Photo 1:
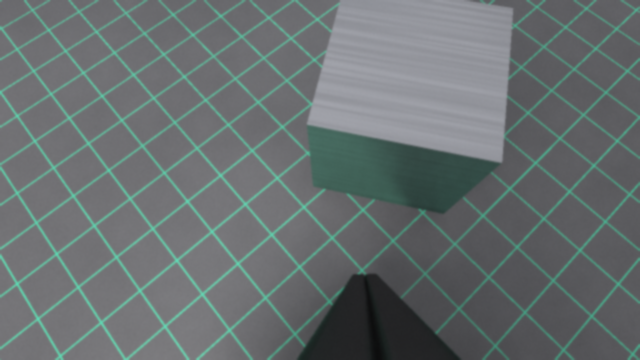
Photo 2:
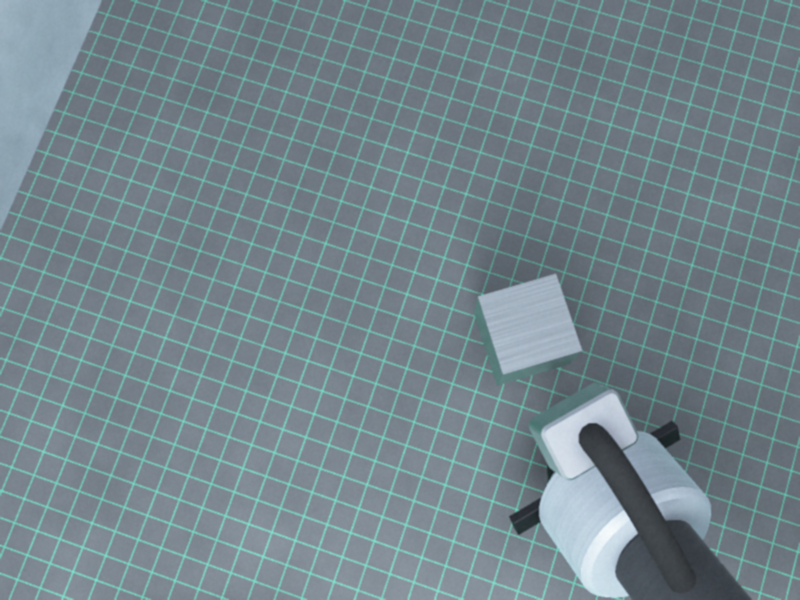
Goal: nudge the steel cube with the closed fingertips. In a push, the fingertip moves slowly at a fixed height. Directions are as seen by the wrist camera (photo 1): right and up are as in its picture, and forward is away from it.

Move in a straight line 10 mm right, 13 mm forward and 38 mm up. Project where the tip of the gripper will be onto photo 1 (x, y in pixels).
[387, 158]

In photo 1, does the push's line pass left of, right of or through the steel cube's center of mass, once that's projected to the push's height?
Through it

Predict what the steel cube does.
It slides along with almost no turn.

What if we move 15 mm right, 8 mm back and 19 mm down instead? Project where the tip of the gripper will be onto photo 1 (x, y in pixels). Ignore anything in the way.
[422, 357]

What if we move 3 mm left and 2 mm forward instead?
[352, 279]

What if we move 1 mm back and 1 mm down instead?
[364, 285]

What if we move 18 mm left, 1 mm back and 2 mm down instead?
[303, 288]

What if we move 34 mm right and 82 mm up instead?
[475, 6]
